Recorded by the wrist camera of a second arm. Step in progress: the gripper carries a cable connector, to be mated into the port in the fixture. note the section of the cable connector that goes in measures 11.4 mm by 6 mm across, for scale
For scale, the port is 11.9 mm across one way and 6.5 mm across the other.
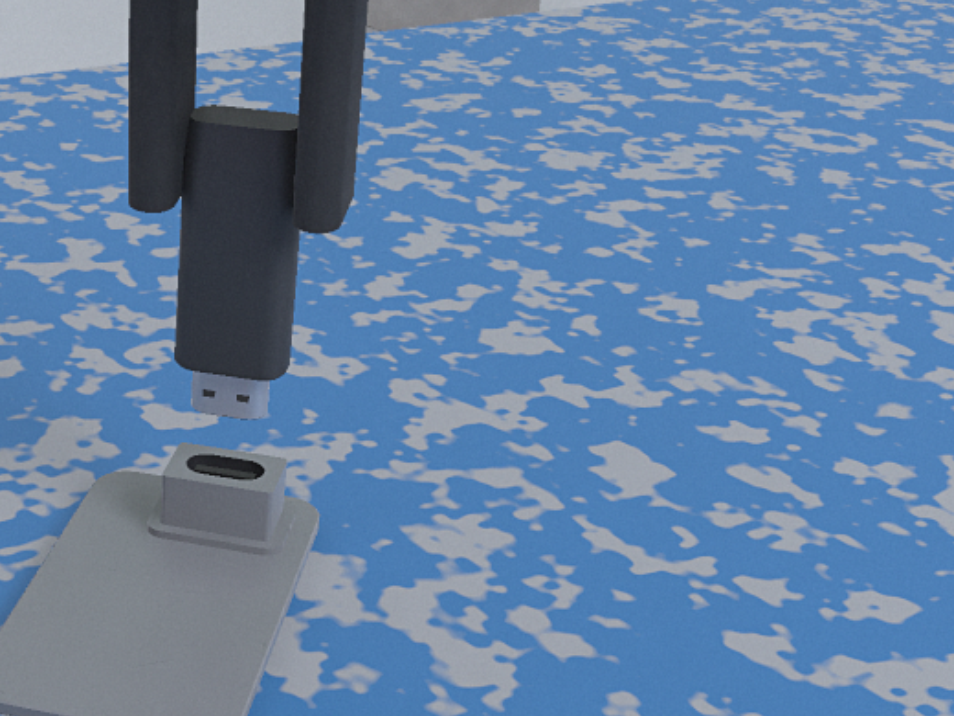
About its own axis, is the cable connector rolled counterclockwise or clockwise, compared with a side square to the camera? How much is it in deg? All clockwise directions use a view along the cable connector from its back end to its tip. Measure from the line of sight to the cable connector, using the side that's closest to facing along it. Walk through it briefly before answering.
Across its tip, its midline runs from (192, 403) to (266, 414)
Square to the camera, that would run from (190, 406) to (267, 411)
So it's rolled about 11° clockwise
=> 11° clockwise

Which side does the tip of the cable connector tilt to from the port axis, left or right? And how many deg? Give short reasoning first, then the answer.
Tip at (229, 408)
30 mm back along its center line: (241, 216)
If it were straight, that would be at (240, 216)
The difference has a component of 0.4 px right
At about 7.15 px/mm, that's 0.4 / 7.15 = 0.1 mm
Its back end leans asin(0.1 / 30) = 0° that way
=> 0°
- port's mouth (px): (225, 467)
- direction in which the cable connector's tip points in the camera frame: [-0.03, 0.90, 0.44]
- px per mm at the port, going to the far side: 3.1
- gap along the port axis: 9.7 mm
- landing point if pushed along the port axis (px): (225, 467)
